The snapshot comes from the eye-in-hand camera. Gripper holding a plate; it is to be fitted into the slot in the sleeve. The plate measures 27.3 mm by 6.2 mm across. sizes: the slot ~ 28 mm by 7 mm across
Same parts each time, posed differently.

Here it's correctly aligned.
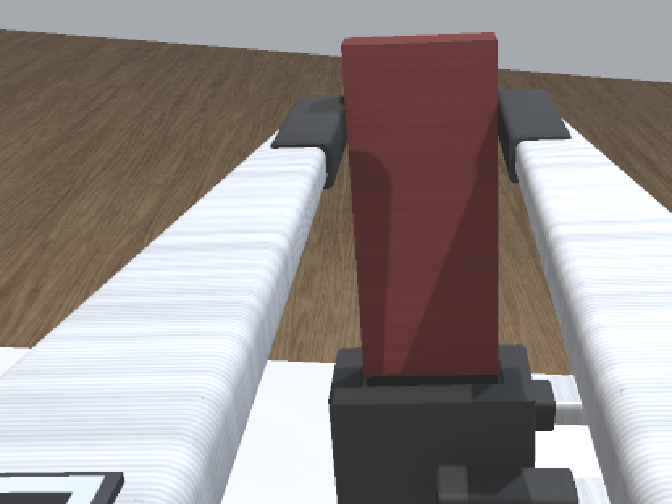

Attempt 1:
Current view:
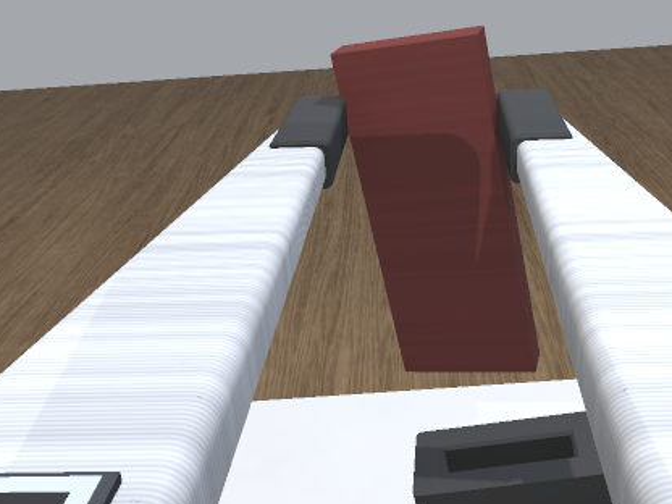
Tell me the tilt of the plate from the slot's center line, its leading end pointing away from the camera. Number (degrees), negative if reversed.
0.0
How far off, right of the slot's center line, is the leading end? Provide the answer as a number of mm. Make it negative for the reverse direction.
-3.7
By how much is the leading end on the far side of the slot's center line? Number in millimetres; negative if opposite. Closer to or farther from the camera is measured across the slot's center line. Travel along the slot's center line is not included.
-0.6
